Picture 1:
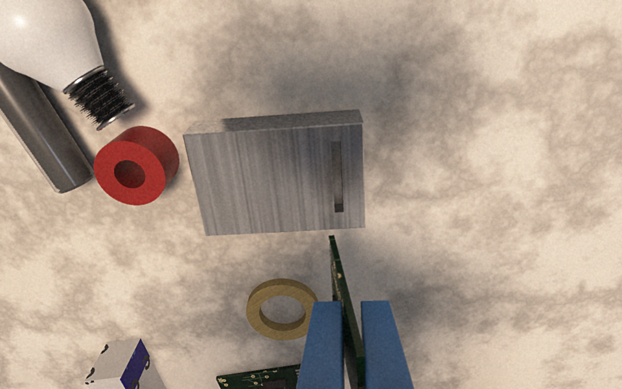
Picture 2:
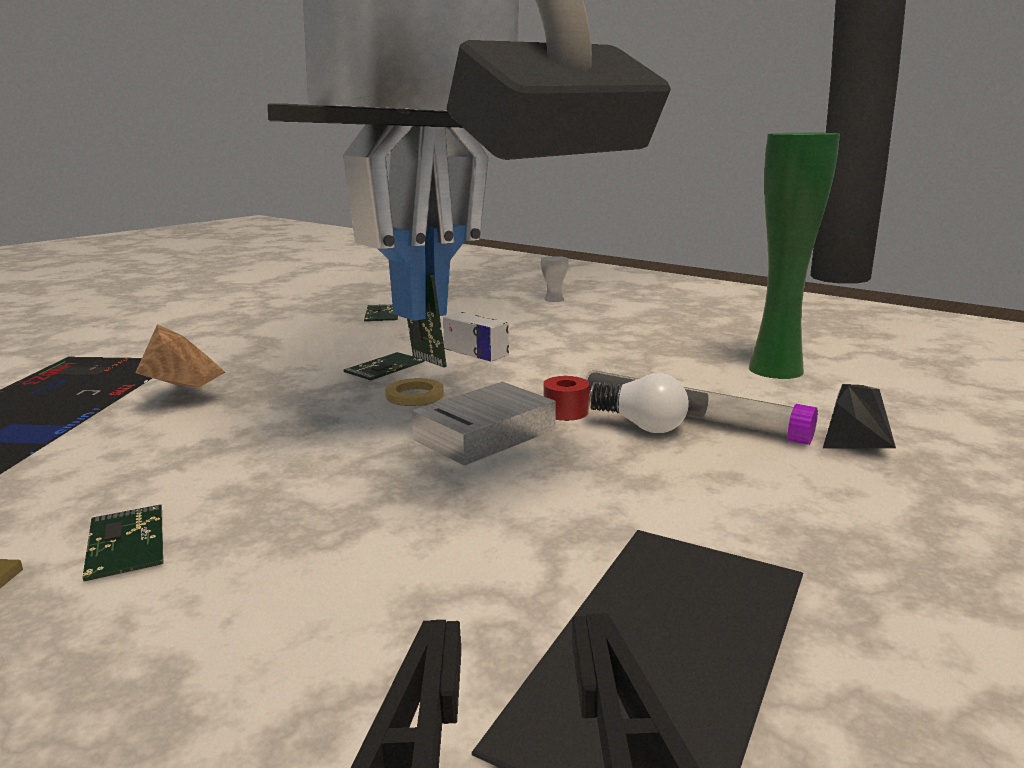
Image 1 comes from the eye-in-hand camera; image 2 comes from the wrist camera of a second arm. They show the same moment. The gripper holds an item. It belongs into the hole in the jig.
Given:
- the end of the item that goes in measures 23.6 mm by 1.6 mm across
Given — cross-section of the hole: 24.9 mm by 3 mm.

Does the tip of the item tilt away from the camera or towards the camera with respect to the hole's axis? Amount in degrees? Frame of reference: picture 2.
3.2 deg away
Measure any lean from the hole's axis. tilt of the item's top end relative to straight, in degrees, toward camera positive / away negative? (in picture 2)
+3.2°
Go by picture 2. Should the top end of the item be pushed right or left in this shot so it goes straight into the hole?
Right.
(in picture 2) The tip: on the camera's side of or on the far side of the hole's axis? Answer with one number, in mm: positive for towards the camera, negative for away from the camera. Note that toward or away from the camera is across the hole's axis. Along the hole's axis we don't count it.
-17.7
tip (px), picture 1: [333, 268]
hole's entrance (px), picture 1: [337, 178]
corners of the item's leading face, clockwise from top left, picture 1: [328, 235], [334, 234], [337, 298], [332, 299]
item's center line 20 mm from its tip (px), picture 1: [344, 317]
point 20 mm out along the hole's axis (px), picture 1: [340, 209]
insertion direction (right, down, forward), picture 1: [0.01, -0.45, 0.89]
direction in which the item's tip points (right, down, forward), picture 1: [-0.09, -0.45, 0.89]
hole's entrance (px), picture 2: [453, 416]
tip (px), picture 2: [429, 361]
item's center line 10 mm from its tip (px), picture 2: [426, 341]
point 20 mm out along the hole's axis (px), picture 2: [451, 373]
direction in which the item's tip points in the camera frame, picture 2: [0.09, 0.91, 0.40]
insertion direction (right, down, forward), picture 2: [0.01, 0.94, 0.34]
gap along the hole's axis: 20.0 mm
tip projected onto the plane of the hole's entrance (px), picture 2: [431, 402]
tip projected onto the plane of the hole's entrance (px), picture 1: [331, 231]
